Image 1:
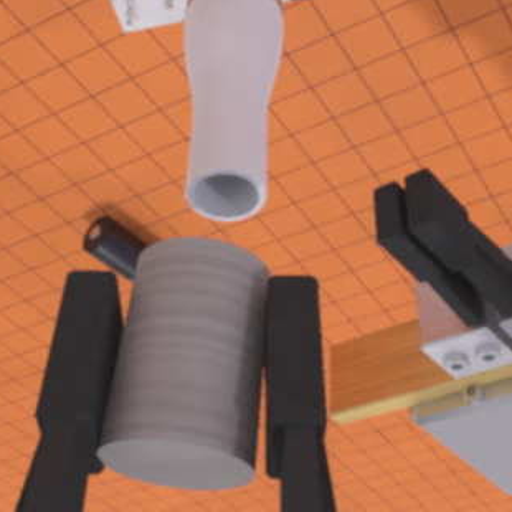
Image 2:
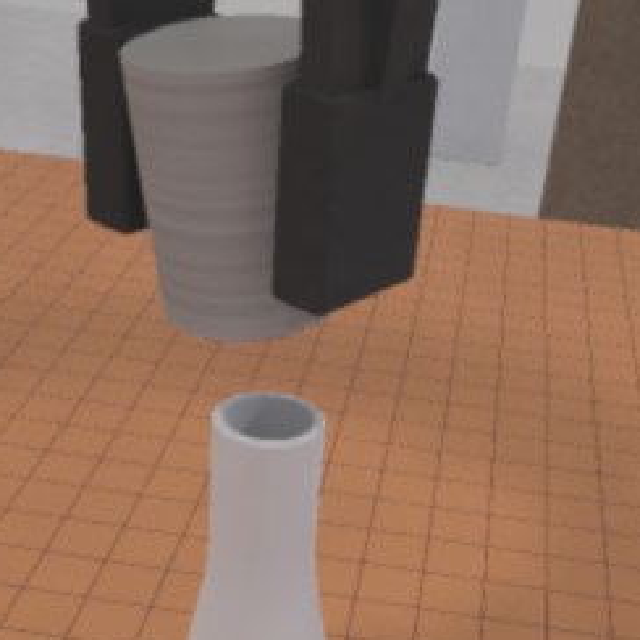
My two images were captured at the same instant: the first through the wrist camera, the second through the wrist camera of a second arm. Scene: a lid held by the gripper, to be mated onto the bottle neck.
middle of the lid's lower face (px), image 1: (204, 270)
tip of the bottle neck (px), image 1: (226, 196)
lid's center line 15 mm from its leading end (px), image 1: (187, 388)
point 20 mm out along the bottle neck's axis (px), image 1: (220, 324)
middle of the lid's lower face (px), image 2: (253, 301)
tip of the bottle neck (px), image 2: (268, 417)
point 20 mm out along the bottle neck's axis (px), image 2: (279, 224)
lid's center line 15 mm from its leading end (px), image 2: (235, 143)
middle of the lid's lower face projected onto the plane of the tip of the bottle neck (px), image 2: (248, 410)
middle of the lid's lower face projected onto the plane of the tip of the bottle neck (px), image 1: (209, 198)

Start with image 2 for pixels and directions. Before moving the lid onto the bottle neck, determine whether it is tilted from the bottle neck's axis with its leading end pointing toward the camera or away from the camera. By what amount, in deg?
3° away

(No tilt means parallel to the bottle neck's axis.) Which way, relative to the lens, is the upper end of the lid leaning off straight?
Toward the lens

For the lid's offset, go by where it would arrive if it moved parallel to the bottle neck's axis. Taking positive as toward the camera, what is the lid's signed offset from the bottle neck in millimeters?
-1.2 mm

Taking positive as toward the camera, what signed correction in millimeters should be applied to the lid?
+1.2 mm

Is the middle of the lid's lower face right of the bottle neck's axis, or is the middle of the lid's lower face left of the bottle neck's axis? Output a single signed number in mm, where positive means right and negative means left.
-2.1

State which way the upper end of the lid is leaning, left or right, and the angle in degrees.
Left, 8 degrees

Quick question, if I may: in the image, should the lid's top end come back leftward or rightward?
It should come back 8° rightward.

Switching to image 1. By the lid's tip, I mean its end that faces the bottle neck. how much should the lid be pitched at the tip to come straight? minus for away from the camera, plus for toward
-8°

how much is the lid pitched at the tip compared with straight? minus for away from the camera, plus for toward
+8°

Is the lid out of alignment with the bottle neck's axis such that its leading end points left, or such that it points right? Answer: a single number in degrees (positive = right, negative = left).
4

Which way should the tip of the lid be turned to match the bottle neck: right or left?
Left
